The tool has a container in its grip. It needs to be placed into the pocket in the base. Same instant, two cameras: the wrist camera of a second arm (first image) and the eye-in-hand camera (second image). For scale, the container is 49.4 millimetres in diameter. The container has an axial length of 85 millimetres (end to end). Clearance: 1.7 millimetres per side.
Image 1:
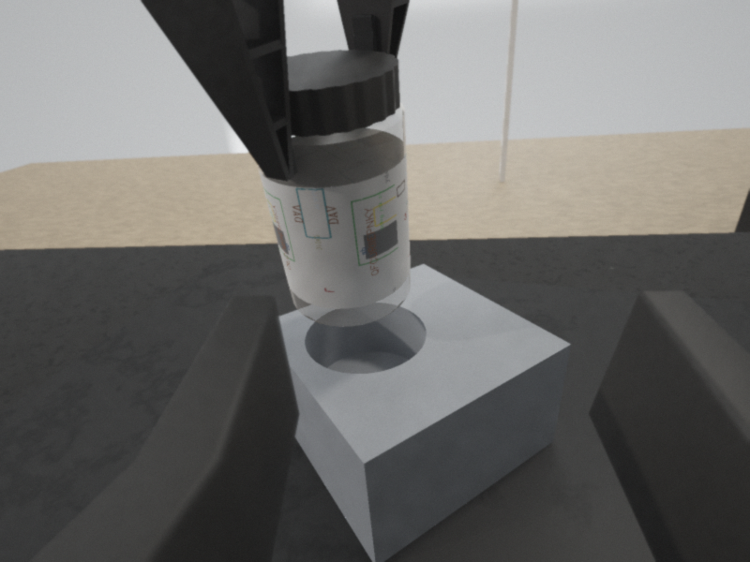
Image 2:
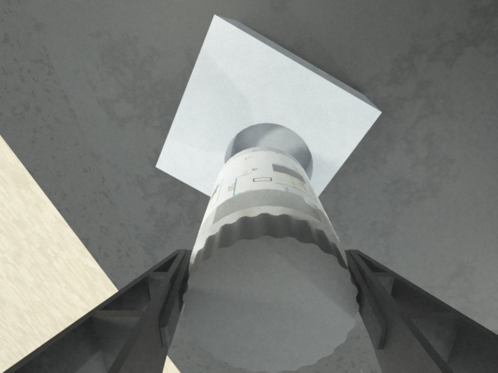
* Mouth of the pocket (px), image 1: (365, 333)
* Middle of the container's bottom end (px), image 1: (351, 288)
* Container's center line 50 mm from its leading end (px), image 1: (335, 177)
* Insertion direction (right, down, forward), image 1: [0.07, 0.88, 0.47]
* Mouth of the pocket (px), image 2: (267, 167)
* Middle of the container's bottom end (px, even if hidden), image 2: (262, 190)
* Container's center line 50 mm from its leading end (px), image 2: (265, 240)
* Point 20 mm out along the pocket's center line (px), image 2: (262, 181)
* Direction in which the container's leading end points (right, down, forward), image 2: [0.02, -0.36, 0.93]
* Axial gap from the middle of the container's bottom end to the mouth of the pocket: 21.7 mm
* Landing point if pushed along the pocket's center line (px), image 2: (267, 174)
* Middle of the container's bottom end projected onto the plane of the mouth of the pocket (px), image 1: (356, 330)

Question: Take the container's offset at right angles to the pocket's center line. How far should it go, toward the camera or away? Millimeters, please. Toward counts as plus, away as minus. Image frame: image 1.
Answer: +2.9 mm

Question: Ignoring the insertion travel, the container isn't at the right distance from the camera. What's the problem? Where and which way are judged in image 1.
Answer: It's too far from the camera.

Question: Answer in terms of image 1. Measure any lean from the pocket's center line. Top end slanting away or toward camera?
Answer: toward

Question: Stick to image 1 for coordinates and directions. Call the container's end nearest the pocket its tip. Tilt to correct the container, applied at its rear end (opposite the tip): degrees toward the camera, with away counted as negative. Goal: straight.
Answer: -10.3°

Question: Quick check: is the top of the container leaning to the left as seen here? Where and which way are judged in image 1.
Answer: Yes.

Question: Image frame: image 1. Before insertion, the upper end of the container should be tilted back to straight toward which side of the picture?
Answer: Right

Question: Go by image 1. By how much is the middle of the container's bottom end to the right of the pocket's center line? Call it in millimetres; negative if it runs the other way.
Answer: -3.9

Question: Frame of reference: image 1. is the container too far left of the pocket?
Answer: yes

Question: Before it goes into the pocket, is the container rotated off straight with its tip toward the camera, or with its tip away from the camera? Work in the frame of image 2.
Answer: It's rotated with its tip away from the camera.

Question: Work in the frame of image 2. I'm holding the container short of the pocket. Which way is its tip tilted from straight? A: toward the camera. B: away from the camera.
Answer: B
